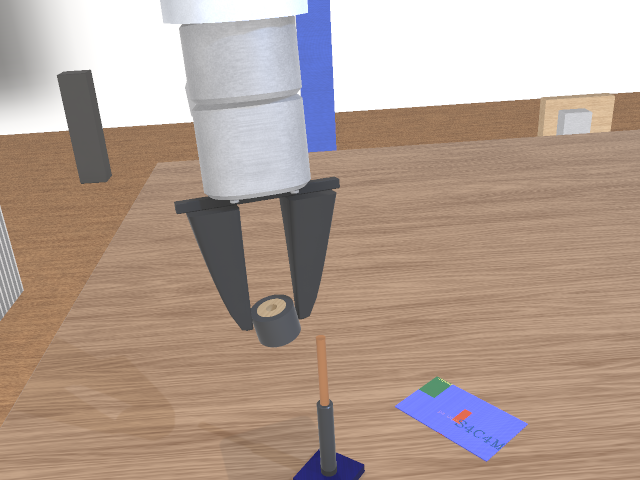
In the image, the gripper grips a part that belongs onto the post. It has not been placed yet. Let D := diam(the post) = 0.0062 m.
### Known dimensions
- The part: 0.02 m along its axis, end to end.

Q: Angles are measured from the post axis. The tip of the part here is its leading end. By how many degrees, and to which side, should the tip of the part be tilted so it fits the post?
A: 10° to the left

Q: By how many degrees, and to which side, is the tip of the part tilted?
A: 10° to the right

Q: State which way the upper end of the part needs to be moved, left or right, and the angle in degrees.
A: Right, 10 degrees

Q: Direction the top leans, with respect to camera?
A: Toward the camera.

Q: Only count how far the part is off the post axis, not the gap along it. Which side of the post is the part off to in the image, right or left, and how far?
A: Left, 25.0 mm

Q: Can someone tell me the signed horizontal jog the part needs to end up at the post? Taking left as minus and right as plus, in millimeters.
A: +25.0 mm

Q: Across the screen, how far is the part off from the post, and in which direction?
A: 25.0 mm to the left
